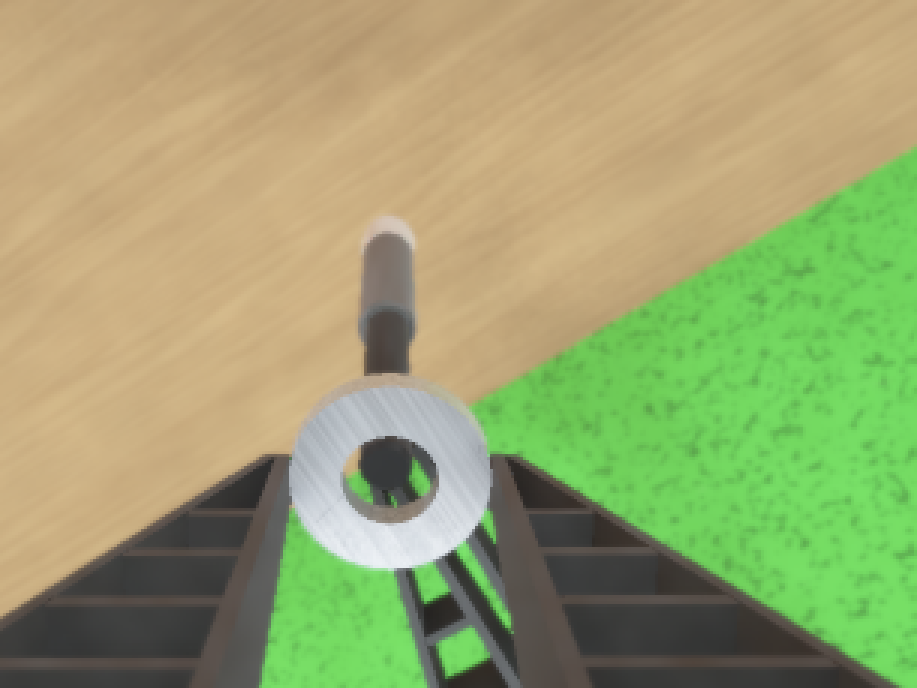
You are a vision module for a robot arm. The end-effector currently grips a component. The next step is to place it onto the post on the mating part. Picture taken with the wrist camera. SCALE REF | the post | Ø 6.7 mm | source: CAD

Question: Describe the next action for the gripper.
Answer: It's lined up and straight, so slide it straight on.

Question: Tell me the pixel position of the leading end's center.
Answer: (390, 464)

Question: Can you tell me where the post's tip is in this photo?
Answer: (385, 467)

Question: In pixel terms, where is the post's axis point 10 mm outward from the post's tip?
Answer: (385, 505)

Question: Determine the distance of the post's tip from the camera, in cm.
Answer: 15.9 cm

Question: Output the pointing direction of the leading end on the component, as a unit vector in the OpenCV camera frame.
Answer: [0.02, -0.45, 0.89]

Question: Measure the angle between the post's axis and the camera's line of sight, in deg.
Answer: 26

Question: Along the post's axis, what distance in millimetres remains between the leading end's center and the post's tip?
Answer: 2.4 mm

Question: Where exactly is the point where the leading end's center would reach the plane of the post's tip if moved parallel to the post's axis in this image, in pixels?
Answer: (390, 455)
